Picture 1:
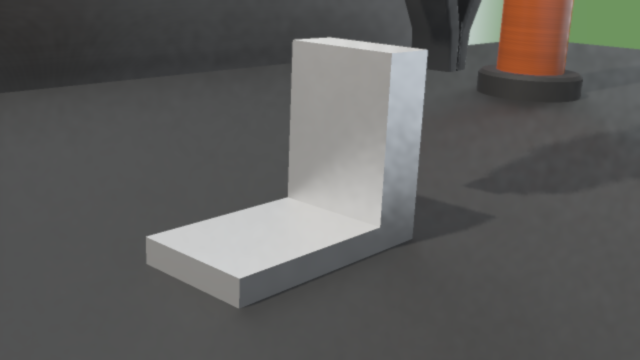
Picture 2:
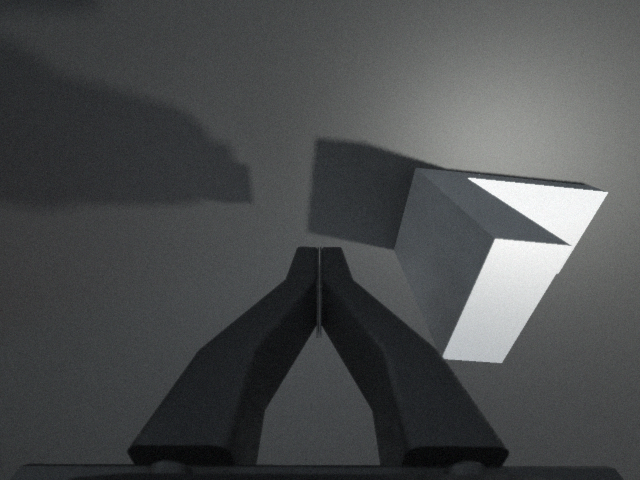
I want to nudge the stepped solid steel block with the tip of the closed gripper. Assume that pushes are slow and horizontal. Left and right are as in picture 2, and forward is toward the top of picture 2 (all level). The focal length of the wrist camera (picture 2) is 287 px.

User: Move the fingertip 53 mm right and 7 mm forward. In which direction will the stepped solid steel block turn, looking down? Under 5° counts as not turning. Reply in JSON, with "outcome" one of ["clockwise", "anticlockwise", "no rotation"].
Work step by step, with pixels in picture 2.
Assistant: The push goes from [319, 271] to [481, 252].
In picture 2, it goes mostly right.
The center of mass is at [472, 240]. Projected to the push's height, it's at [516, 287].
The push's line passes above the center of mass.
Pushing right, above the center of mass, turns it clockwise.
Answer: {"outcome": "clockwise"}

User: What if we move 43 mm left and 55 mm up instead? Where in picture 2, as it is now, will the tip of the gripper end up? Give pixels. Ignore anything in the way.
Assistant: [65, 457]

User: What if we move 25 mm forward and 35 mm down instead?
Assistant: [319, 169]
